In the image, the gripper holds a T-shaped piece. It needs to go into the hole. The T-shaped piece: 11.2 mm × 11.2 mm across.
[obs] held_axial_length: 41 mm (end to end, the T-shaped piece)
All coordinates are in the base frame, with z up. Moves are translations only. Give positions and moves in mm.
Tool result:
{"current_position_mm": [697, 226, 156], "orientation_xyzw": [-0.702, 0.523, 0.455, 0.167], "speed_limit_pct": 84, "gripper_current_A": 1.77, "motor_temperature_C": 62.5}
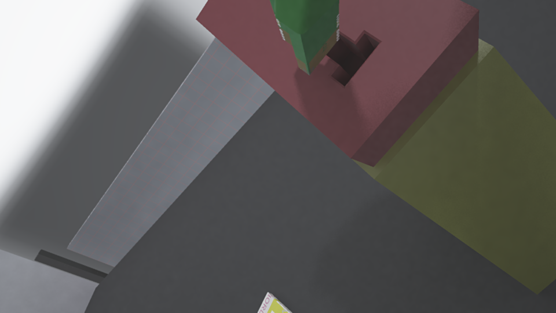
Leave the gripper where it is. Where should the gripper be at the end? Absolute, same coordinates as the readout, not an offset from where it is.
[697, 226, 156]
